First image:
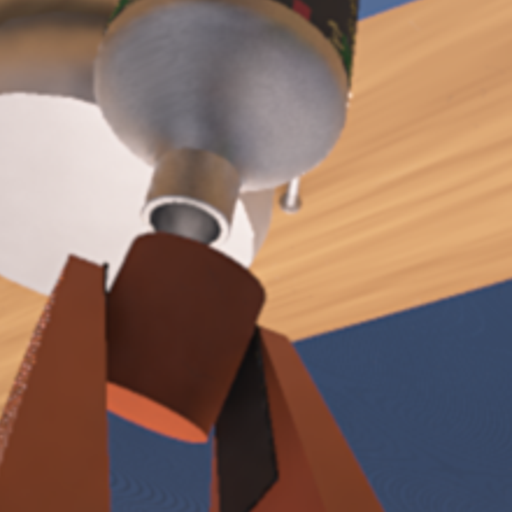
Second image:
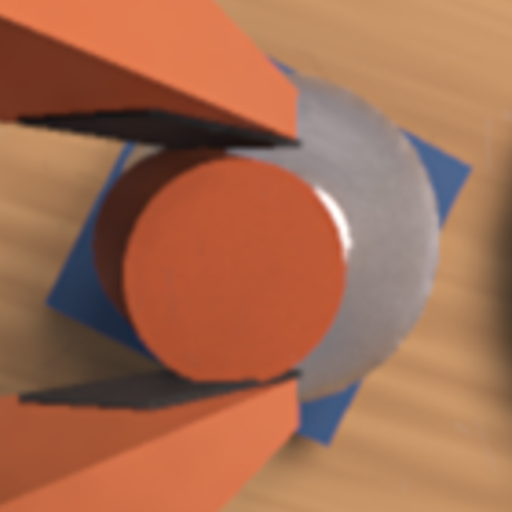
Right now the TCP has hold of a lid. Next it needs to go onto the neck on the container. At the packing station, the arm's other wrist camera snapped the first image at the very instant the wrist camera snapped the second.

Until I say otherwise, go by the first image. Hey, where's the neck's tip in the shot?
(185, 225)
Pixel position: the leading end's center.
(199, 270)
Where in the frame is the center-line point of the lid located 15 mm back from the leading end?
(154, 368)
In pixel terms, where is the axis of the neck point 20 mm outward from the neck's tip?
(155, 335)
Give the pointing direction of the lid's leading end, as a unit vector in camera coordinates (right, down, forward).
[0.40, -0.87, 0.28]
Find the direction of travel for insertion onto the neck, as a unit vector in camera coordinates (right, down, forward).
[0.22, -0.86, 0.45]
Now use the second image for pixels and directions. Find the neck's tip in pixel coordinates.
(288, 242)
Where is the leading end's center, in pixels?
(187, 241)
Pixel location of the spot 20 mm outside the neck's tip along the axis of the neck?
(302, 247)
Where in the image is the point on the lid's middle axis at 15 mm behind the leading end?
(221, 263)
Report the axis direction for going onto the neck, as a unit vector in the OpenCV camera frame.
[-0.18, -0.06, 0.98]
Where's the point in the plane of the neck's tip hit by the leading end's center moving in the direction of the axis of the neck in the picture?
(189, 239)
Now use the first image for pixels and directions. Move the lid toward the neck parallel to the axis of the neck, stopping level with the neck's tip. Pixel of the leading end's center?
(218, 191)
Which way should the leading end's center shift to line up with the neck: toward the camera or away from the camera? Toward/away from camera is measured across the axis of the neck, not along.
away
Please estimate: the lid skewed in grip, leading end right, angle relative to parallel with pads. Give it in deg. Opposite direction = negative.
8
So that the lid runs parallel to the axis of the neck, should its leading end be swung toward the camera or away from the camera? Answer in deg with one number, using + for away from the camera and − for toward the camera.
10
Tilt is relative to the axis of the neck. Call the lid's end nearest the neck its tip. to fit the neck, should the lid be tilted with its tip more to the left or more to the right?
left
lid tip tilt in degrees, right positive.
10
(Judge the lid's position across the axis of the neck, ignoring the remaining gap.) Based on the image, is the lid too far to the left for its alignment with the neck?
No
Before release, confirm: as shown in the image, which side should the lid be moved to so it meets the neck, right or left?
Left
